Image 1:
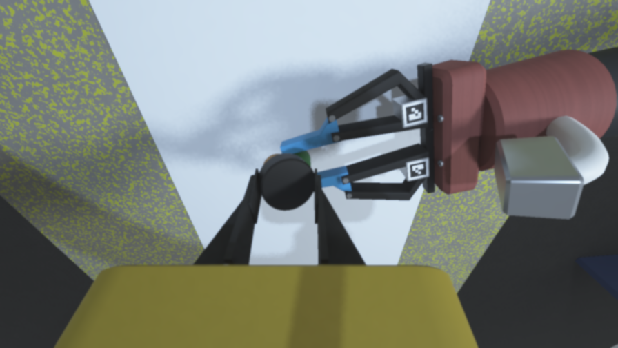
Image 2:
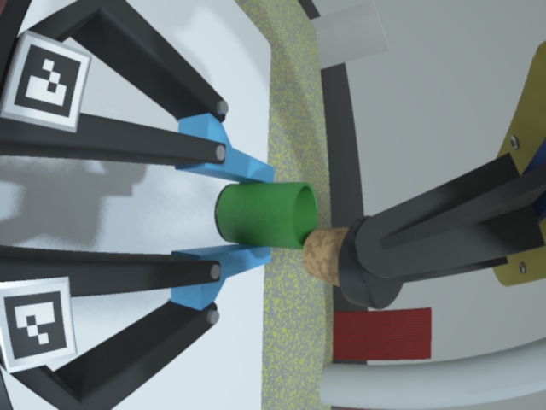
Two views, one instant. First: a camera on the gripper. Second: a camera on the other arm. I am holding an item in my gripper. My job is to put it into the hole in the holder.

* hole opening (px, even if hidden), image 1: [292, 180]
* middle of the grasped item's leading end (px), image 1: [276, 167]
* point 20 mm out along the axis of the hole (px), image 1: [291, 195]
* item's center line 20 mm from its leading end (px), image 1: [284, 177]
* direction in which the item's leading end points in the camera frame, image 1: [-0.34, -0.35, 0.88]
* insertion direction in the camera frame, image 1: [0.00, -0.47, 0.88]
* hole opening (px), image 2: [306, 216]
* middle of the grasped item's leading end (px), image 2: [318, 252]
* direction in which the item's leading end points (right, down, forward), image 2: [-0.66, -0.02, 0.75]
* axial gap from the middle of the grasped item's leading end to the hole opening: 3.6 mm
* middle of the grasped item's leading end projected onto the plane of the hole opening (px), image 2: [310, 252]
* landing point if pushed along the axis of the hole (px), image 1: [277, 165]

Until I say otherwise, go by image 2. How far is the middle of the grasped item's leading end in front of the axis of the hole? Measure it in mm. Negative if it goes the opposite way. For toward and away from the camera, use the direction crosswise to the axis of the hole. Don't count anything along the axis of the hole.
-7.8

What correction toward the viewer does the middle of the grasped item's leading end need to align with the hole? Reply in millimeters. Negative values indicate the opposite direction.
7.8

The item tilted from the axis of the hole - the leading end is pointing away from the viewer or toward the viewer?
away

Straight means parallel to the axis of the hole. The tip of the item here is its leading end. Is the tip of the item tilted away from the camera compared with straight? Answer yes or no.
yes

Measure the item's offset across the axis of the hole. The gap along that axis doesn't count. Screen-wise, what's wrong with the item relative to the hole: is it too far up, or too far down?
It's too far down on the screen.

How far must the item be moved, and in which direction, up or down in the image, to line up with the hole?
14.4 mm up

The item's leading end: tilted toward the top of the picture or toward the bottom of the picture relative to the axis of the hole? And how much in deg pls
2.2 deg up

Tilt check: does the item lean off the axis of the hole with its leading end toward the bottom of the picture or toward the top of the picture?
up
